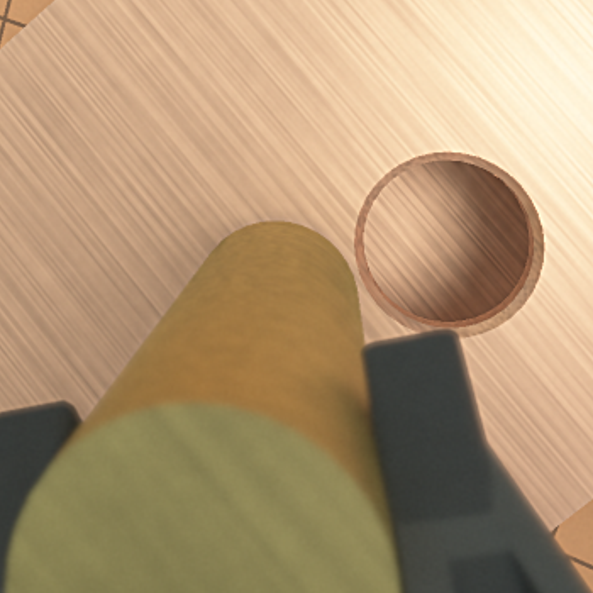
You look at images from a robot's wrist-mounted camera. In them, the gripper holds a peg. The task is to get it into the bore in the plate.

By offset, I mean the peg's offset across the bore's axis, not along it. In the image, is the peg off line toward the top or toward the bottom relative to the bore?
Toward the bottom
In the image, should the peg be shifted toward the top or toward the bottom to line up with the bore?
Toward the top
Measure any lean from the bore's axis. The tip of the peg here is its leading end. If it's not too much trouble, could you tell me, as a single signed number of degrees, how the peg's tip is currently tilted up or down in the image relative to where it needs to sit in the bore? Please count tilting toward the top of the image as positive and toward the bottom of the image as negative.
+1.7°
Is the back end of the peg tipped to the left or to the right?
right
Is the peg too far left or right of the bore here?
left
